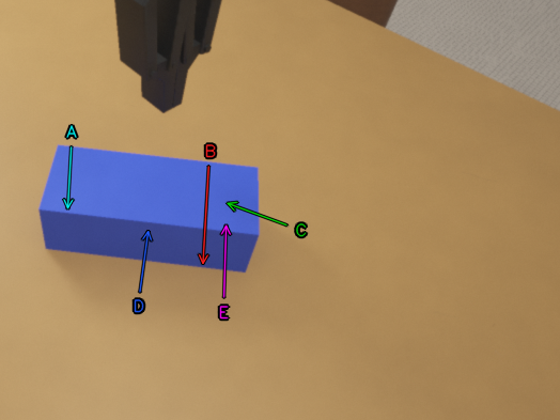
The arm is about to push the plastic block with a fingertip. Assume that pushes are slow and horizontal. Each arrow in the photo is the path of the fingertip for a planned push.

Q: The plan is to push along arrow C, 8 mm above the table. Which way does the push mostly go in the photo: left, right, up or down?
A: left

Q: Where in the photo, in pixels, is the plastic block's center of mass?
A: (151, 208)

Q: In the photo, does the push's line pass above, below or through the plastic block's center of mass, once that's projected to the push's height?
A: Above it

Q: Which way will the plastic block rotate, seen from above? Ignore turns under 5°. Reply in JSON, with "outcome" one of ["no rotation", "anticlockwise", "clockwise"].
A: {"outcome": "anticlockwise"}
